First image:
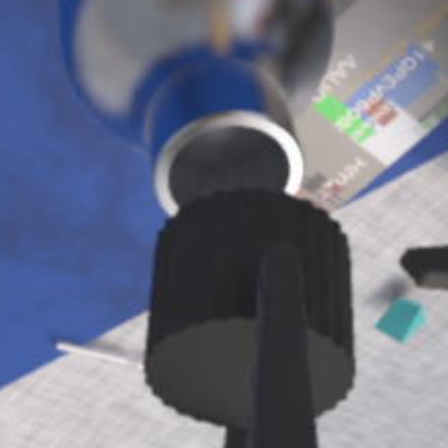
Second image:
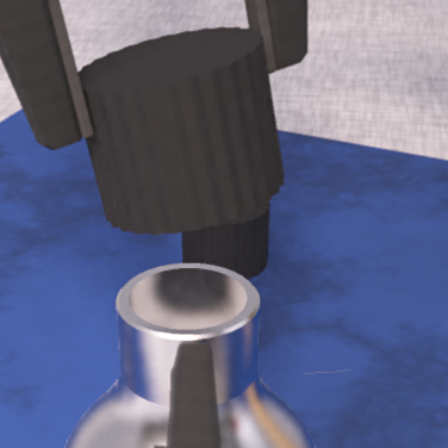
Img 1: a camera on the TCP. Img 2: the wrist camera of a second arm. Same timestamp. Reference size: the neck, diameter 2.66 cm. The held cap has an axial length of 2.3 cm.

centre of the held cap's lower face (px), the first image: (252, 255)
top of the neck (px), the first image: (229, 177)
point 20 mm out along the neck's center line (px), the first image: (247, 258)
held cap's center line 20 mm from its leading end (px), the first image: (249, 361)
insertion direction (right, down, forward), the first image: [-0.15, -0.78, 0.61]
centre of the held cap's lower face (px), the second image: (194, 195)
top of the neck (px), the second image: (187, 297)
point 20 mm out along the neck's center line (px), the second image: (186, 196)
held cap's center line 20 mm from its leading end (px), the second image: (169, 77)
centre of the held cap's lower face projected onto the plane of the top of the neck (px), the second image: (194, 297)
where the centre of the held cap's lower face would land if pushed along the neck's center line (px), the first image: (234, 172)

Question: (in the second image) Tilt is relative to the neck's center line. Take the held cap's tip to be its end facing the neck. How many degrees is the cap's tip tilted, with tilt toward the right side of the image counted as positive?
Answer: 11°

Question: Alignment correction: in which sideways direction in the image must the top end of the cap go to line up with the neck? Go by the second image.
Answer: Right

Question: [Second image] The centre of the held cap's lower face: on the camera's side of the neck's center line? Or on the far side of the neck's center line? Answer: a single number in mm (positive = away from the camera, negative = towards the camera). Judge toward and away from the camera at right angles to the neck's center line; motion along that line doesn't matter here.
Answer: -0.1

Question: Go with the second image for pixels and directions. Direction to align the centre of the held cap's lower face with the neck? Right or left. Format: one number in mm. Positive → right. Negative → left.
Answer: -1.2

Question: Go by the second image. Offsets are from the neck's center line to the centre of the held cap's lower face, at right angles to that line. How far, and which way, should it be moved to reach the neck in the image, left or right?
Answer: 1.2 mm left

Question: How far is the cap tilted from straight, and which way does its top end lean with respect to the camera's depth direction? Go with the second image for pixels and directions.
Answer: 5 degrees, top end away from the camera

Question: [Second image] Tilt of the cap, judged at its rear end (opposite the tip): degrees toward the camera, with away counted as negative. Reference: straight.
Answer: -5°

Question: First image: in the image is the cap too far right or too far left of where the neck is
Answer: too far right
